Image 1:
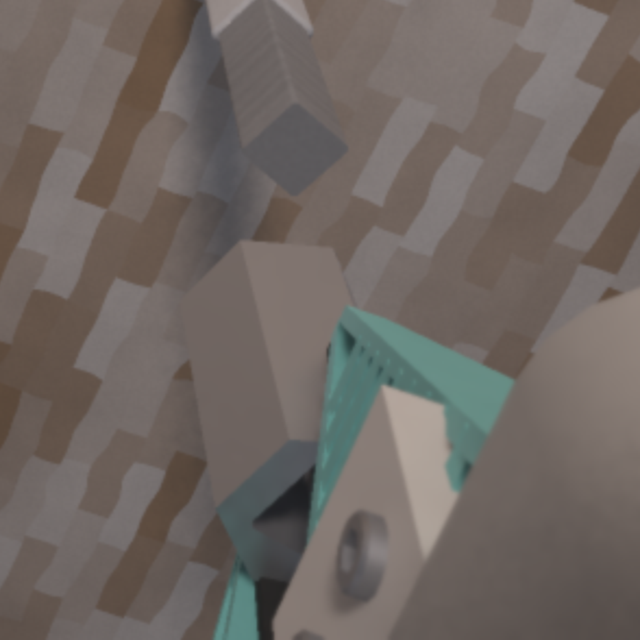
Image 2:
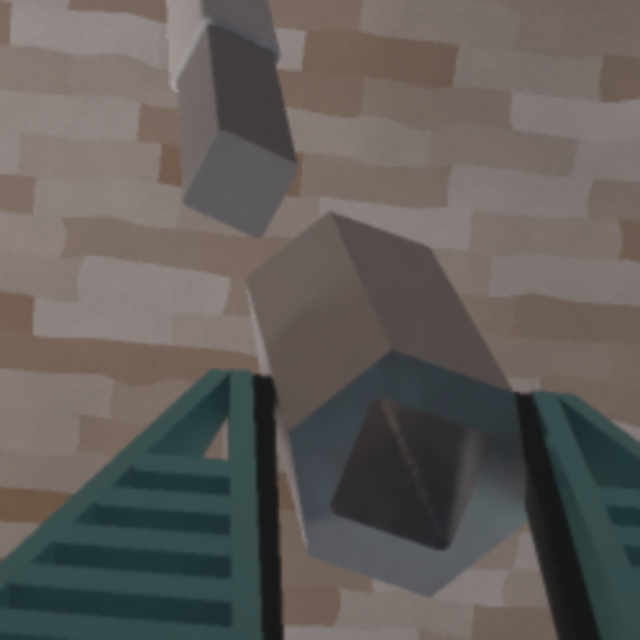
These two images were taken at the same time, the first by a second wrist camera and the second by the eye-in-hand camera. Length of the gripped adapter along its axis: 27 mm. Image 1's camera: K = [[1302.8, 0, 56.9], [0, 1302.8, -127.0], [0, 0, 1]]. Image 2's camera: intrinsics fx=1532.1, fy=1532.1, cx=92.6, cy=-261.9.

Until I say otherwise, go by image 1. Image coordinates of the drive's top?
(295, 150)

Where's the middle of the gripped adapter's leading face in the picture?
(270, 306)

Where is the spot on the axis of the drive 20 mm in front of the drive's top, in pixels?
(322, 248)

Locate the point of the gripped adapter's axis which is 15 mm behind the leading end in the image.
(298, 413)

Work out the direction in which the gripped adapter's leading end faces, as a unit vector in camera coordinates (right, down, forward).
[-0.03, -0.40, 0.92]

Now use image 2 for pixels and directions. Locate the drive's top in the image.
(240, 184)

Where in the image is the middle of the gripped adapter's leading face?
(344, 312)

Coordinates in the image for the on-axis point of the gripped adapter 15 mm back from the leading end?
(378, 395)

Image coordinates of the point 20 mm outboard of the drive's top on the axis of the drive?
(253, 282)

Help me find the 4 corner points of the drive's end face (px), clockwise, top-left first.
(220, 128), (301, 165), (260, 240), (180, 203)

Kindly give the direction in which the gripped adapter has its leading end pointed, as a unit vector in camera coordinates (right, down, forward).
[-0.02, -0.09, 1.00]

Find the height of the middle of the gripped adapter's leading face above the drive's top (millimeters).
20.1 mm

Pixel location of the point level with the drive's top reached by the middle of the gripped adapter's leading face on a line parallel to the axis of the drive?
(320, 210)

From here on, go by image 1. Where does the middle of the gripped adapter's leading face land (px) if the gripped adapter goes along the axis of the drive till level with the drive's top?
(249, 202)

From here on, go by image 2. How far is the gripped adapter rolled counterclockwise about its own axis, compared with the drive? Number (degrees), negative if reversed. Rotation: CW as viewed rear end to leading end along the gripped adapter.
5

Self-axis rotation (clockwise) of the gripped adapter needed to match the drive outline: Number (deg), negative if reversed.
5

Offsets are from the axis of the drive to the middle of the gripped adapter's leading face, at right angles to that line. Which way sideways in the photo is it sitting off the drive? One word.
right

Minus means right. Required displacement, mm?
7.8 mm

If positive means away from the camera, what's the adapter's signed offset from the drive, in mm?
+4.4 mm

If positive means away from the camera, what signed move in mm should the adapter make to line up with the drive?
-4.4 mm

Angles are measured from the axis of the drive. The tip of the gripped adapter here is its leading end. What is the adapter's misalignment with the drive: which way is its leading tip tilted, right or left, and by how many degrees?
Left, 4 degrees

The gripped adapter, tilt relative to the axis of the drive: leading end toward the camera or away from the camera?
away

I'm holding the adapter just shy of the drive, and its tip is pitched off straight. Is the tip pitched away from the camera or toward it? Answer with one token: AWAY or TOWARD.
AWAY
